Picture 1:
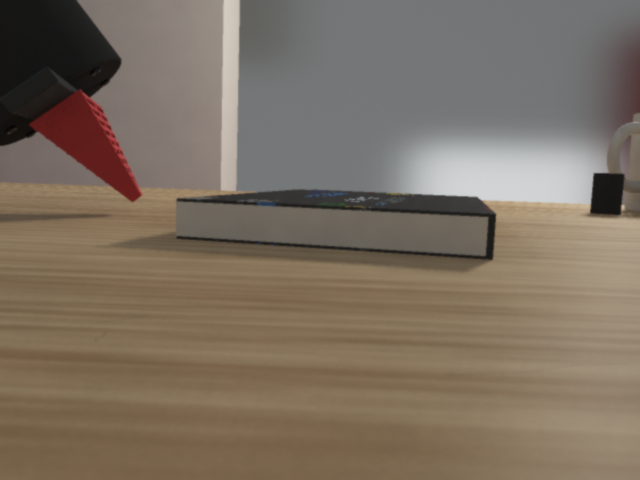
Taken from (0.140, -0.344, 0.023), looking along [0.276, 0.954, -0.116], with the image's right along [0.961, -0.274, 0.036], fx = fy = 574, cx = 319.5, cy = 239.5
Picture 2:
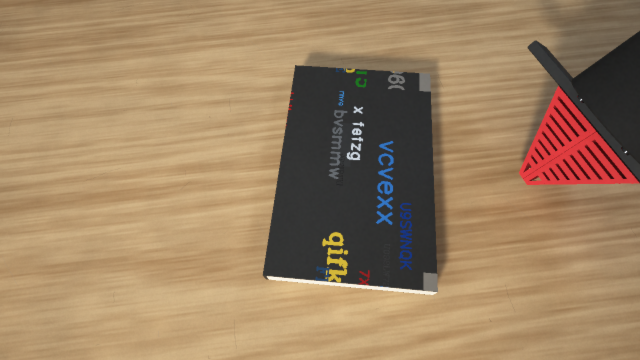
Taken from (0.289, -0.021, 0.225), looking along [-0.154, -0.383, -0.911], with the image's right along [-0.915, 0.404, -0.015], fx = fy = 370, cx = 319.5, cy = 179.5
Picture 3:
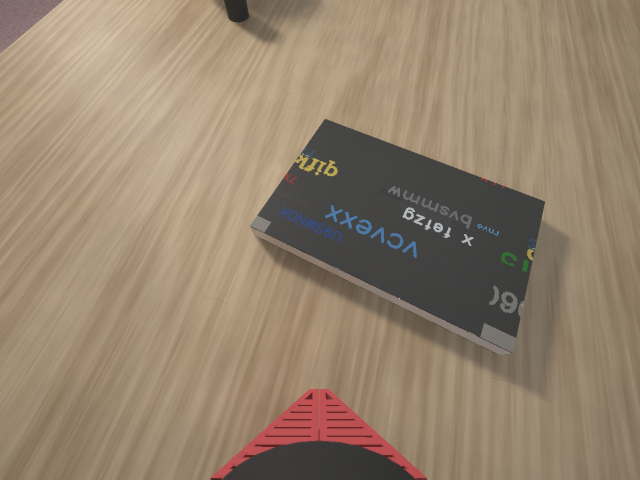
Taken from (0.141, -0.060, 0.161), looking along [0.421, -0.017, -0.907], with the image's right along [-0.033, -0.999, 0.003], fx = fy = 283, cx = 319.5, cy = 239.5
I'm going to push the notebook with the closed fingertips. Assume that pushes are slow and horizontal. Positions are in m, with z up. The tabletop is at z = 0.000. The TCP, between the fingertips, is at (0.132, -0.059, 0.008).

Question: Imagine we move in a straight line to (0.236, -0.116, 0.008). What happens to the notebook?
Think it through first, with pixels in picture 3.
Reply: The push goes from (319, 393) to (402, 204).
In picture 3, it goes mostly up.
The center of mass is at (398, 218).
The push's line passes through the center of mass.
Pushing up, through the center of mass, slides it with almost no turn.
Answer: It slides along with almost no turn.
